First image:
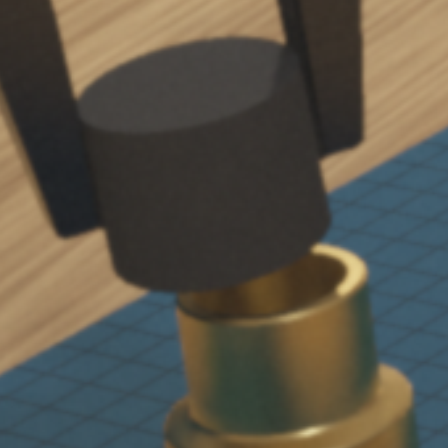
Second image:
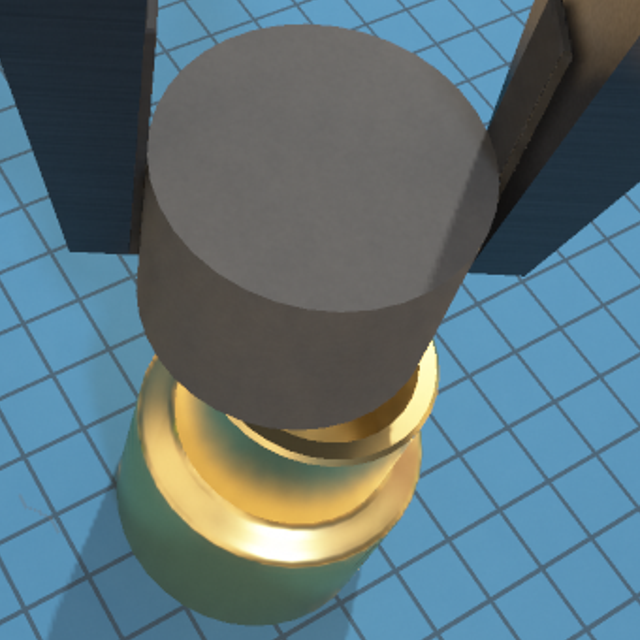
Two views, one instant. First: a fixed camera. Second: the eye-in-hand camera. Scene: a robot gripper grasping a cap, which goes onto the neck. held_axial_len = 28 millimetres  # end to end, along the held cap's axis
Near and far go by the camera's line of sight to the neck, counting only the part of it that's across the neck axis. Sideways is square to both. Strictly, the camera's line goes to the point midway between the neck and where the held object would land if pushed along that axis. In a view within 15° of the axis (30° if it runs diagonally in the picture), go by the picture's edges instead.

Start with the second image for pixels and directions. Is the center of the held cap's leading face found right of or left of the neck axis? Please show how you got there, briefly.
Leading end at (283, 292), neck at (320, 347)
Gap along the axis ≈ 7.5 mm
Pushed straight on, it lands at (270, 323)
Its miss has a component of 55.1 px left
Scale that way ≈ 8.2 px/mm
Offset = 55.1 / 8.2 = 6.7 mm
Answer: left

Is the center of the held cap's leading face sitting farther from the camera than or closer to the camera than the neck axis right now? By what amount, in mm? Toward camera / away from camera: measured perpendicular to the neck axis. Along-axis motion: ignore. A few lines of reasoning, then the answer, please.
The second image: leading end at (283, 292), neck at (320, 347)
The first image: leading end at (222, 241), neck at (270, 281)
Let g be the gap along the axis, d the offset away from the second image's camera, and s the offset to the right in the second image
s ≈ -6.7 mm
In the second image it looks 3.8 mm out along the axis: 0.53 g + 0.85 d + 0.04 s = 3.8
In the first image it looks 7.5 mm out along the axis: 0.92 g + 0.38 d - 0.07 s = 7.5
Solving: g = 7.6 mm, d = 0.0 mm
Answer: 0.0 mm

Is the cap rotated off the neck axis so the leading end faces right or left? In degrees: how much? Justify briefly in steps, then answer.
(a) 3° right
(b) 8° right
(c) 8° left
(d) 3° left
Leading end at (283, 292)
20 mm back along its center line: (310, 199)
If it were straight, that would be at (324, 197)
The difference has a component of 11.7 px left
At about 9.56 px/mm, that's 11.7 / 9.56 = 1.2 mm
Its back end leans asin(1.2 / 20) = 3° that way, so its leading end points right
Answer: a

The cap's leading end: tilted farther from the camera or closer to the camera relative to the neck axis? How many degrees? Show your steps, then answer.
If it were straight, the cap would be seen about 33° from end-on
It's seen about 31° from end-on
Its back end leans 33 - 31 = 2° closer to the camera, so its leading end points farther from the camera
Answer: 2° farther
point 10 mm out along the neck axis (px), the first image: (262, 223)
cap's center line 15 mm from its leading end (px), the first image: (203, 156)
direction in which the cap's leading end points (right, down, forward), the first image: [0.14, 0.94, 0.32]
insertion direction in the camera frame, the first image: [0.08, 0.96, 0.27]
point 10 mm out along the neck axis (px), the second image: (340, 307)
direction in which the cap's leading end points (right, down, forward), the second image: [-0.04, 0.55, 0.84]
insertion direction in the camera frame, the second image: [-0.11, 0.56, 0.82]
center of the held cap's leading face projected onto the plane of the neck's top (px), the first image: (228, 285)
